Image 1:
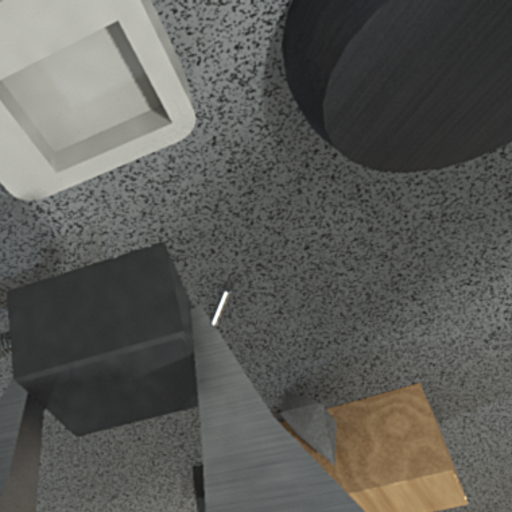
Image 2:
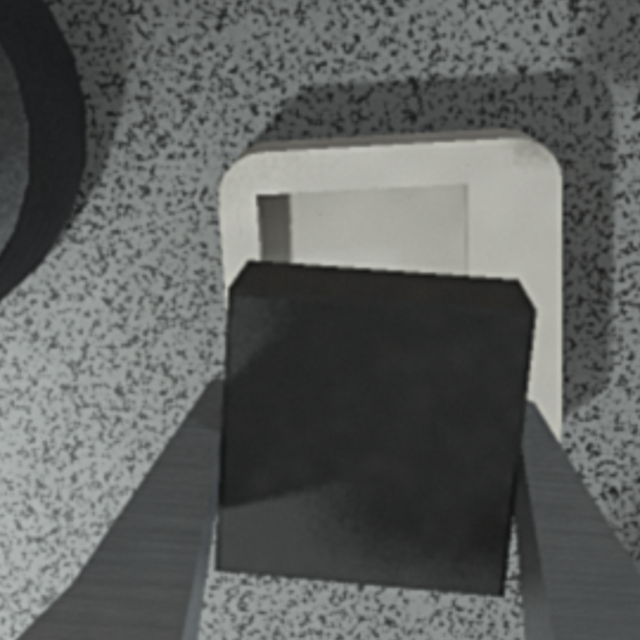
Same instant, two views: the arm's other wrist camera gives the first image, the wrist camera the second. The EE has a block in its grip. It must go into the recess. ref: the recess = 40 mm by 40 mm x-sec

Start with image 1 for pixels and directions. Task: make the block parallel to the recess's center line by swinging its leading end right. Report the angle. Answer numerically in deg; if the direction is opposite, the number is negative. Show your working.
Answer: Leading end at (108, 304)
20 mm back along its center line: (120, 378)
If it were straight, that would be at (116, 377)
The difference has a component of 4.0 px right
At about 4.47 px/mm, that's 4.0 / 4.47 = 0.9 mm
Its back end leans asin(0.9 / 20) = 3° that way, so its leading end points left
Final answer: +3

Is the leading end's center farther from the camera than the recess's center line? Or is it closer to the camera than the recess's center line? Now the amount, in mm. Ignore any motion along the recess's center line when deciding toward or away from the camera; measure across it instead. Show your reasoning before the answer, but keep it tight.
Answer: Image 1: leading end at (108, 304), recess at (84, 105)
Image 2: leading end at (371, 397), recess at (365, 292)
Let g be the gap along the axis, d the offset away from image 1's camera, and s the offset to the right in image 1
s ≈ 0.3 mm
In image 1 it looks 46.1 mm out along the axis: 0.65 g + 0.76 d = 46.1
In image 2 it looks 14.8 mm out along the axis: 0.22 g - 0.9 d - 0.37 s = 14.8
Solving: g = 70.2 mm, d = 0.6 mm
Final answer: 0.6 mm farther

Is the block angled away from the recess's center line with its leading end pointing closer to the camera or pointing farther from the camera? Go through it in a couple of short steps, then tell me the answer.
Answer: Leading end at (108, 304)
20 mm back along its center line: (120, 378)
If it were straight, that would be at (116, 377)
The difference has a component of 1.5 px farther from the camera
At about 2.11 px/mm, that's 1.5 / 2.11 = 0.7 mm
Its back end leans asin(0.7 / 20) = 2° that way, so its leading end points closer to the camera
Final answer: closer

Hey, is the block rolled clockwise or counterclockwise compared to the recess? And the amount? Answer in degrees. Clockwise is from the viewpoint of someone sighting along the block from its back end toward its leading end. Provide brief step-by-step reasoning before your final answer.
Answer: Across its leading end, its midline runs from (40, 324) to (179, 283)
Matched to the recess, that would run from (44, 328) to (176, 279)
So it's rolled about 7° clockwise
Final answer: 7° clockwise

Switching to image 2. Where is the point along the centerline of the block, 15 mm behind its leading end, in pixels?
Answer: (370, 428)

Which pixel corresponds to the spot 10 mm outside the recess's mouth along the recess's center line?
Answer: (365, 304)

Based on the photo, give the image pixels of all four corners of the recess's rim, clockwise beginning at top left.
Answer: (255, 194), (467, 183), (471, 386), (268, 394)

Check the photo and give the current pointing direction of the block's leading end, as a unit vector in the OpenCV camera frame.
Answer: [0.09, -0.25, 0.97]

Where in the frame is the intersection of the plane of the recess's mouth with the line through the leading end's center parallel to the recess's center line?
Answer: (365, 287)

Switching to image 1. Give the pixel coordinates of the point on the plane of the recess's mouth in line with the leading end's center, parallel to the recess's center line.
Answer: (85, 107)

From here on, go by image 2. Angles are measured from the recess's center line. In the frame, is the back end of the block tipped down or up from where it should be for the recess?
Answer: up

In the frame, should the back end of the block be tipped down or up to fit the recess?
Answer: down

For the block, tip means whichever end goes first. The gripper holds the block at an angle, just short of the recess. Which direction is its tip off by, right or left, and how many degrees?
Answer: Right, 2 degrees
